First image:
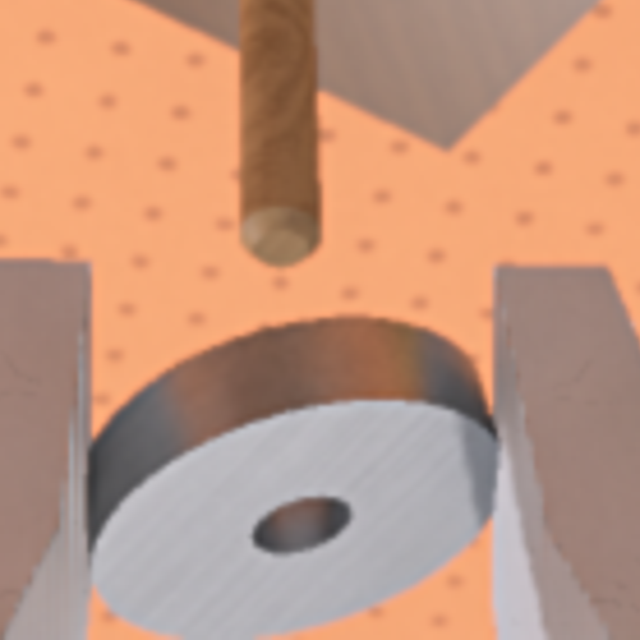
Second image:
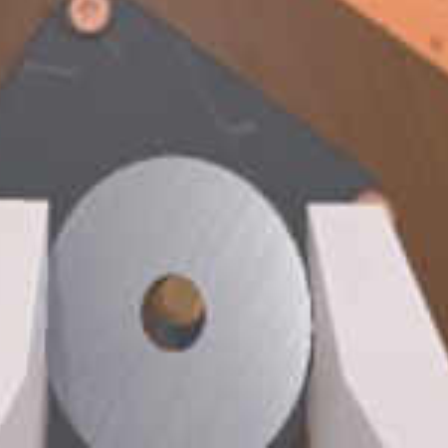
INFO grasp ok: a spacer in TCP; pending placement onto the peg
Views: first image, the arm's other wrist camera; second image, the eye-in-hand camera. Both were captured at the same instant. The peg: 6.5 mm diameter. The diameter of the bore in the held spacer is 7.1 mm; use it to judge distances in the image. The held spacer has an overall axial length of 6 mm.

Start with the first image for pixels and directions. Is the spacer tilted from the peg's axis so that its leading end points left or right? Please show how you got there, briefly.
Leading end at [283, 438]
10 mm back along its center line: [316, 593]
If it were straight, that would be at [285, 588]
The difference has a component of 31.0 px right
At about 15.05 px/mm, that's 31.0 / 15.05 = 2.1 mm
Its back end leans asin(2.1 / 10) = 12° that way, so its leading end points left
Answer: Left
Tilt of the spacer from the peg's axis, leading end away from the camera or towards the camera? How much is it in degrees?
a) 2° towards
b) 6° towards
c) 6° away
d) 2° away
b
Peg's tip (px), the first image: [281, 249]
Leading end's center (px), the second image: [183, 311]
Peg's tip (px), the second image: [180, 294]
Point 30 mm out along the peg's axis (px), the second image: [187, 335]
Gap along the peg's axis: 14.4 mm
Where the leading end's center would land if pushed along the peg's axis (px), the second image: [180, 293]
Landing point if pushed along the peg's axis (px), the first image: [280, 250]
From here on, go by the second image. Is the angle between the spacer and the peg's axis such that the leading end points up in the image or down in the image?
Down
